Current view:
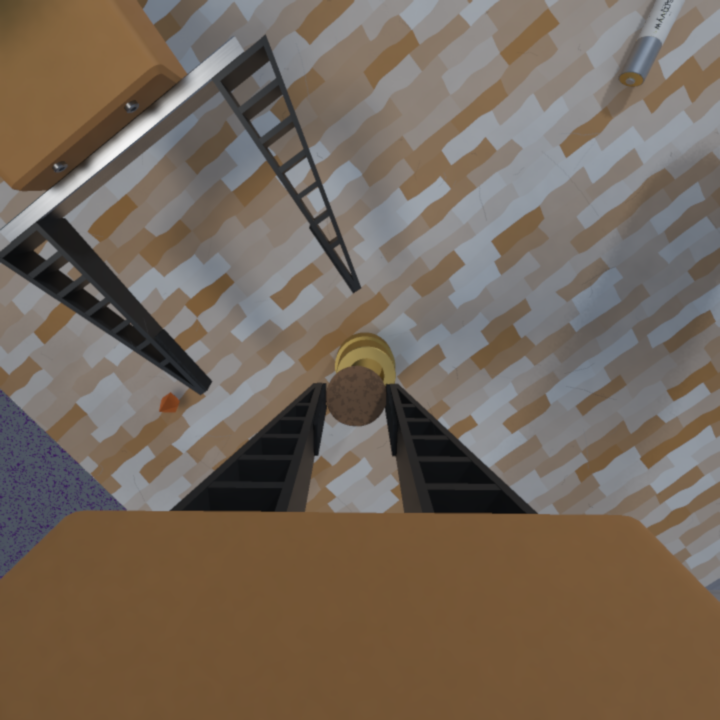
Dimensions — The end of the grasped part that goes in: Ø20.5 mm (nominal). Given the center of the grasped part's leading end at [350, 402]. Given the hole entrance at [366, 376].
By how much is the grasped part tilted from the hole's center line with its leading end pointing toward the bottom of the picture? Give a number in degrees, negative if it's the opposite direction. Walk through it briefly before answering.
Leading end at [350, 402]
20 mm back along its center line: [355, 397]
If it were straight, that would be at [349, 418]
The difference has a component of 19.6 px toward the top of the picture
At about 2.61 px/mm, that's 19.6 / 2.61 = 7.5 mm
Its tail end leans asin(7.5 / 20) = 22° that way, so its leading end points toward the bottom of the picture
Answer: +22

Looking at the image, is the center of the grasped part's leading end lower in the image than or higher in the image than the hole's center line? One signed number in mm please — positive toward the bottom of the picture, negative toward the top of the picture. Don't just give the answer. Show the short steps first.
Leading end at [350, 402], hole at [366, 376]
Gap along the axis ≈ 69.4 mm
Pushed straight in, it lands at [352, 366]
Its miss has a component of 9.8 px toward the top of the picture
Scale that way ≈ 1.69 px/mm
Offset = 9.8 / 1.69 = 5.8 mm
Answer: -5.8

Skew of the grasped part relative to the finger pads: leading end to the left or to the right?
Left

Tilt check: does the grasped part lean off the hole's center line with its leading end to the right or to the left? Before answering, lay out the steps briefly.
Leading end at [350, 402]
20 mm back along its center line: [355, 397]
If it were straight, that would be at [349, 418]
The difference has a component of 6.1 px to the right
At about 2.73 px/mm, that's 6.1 / 2.73 = 2.2 mm
Its tail end leans asin(2.2 / 20) = 6° that way, so its leading end points to the left
Answer: Left

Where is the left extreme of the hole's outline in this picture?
[347, 376]

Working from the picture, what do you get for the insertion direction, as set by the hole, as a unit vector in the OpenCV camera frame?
[-0.01, -0.21, 0.98]

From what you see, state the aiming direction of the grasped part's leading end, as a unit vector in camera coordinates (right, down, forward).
[-0.12, 0.17, 0.98]
